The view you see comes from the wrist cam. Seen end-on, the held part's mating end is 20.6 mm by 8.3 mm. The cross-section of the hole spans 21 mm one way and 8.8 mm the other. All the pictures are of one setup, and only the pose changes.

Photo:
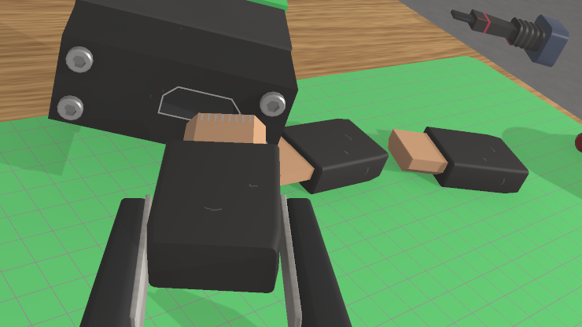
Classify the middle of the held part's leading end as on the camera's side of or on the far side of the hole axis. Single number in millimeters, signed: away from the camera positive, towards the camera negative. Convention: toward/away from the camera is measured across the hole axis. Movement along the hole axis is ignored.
0.6
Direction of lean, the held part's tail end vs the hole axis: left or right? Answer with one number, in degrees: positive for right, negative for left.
-4
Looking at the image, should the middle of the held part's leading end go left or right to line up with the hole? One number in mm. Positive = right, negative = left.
-6.7
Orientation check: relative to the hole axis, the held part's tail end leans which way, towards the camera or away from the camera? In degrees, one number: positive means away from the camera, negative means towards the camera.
-1
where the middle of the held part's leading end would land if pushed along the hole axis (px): [225, 109]

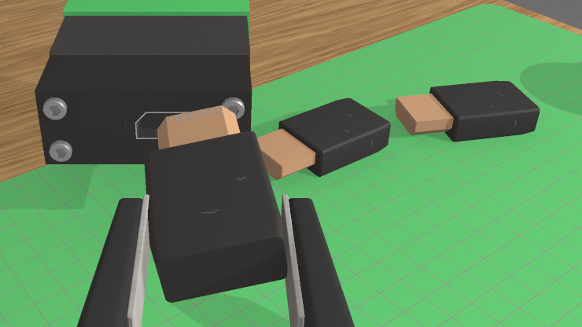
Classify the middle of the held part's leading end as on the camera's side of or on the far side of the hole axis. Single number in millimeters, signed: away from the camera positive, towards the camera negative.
-16.6
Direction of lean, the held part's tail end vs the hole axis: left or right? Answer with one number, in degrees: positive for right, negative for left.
7
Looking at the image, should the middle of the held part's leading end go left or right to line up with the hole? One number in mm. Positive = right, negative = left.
-6.9
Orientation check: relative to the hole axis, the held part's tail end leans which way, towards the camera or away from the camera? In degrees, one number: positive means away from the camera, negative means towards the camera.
0
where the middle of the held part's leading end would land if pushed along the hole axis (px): [198, 78]

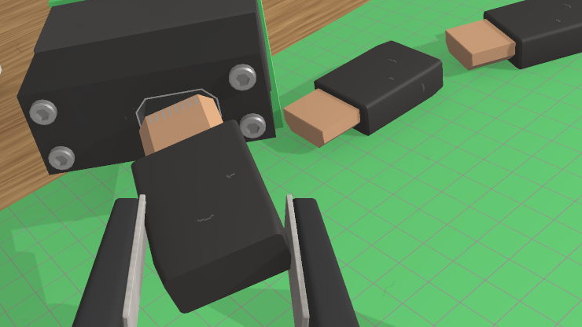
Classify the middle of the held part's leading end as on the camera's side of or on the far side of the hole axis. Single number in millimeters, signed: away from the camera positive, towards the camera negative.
0.2
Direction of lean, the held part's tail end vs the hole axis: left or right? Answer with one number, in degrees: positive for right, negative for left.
14
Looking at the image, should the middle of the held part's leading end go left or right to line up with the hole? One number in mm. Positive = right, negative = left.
0.0
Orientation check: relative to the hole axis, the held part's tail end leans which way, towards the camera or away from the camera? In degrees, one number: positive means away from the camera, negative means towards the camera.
2
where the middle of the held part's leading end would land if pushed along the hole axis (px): [177, 109]

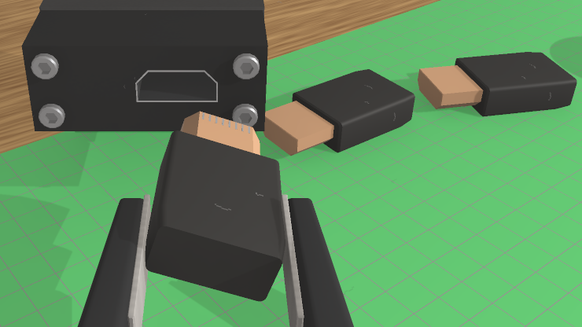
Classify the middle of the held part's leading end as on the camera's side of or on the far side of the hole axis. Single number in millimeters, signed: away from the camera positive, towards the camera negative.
8.3
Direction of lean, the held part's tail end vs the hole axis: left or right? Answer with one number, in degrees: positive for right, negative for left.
-2
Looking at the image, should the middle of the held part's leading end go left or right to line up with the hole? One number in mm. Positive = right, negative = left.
-12.2
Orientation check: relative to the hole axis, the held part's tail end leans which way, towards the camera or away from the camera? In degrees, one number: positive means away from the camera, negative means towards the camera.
-3
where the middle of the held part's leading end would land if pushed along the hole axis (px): [221, 114]

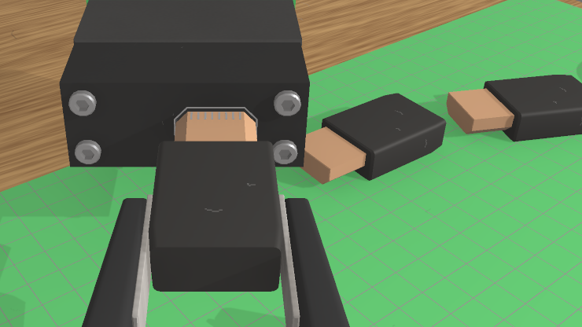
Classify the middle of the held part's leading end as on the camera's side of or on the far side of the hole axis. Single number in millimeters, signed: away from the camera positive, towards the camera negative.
0.0
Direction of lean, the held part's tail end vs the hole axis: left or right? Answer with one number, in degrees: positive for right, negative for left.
0
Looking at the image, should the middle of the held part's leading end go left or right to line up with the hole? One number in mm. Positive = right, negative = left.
0.0
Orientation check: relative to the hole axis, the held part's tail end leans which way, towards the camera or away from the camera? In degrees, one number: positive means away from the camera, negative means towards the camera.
0
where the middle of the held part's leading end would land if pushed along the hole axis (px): [215, 122]

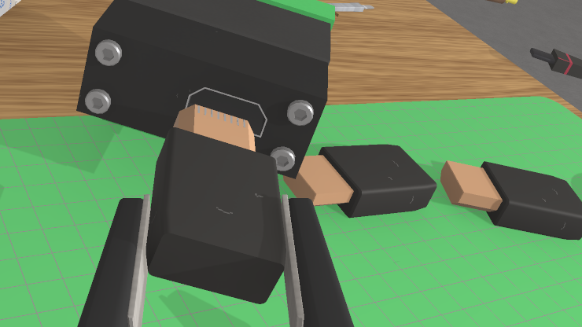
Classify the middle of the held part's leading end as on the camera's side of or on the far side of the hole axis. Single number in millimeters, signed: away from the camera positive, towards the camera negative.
1.6
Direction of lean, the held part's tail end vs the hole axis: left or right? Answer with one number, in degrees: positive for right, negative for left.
9
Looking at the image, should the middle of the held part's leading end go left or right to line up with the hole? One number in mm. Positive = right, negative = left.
1.8
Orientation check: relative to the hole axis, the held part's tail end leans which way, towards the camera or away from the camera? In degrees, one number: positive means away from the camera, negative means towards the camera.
1
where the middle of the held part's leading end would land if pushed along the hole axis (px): [219, 113]
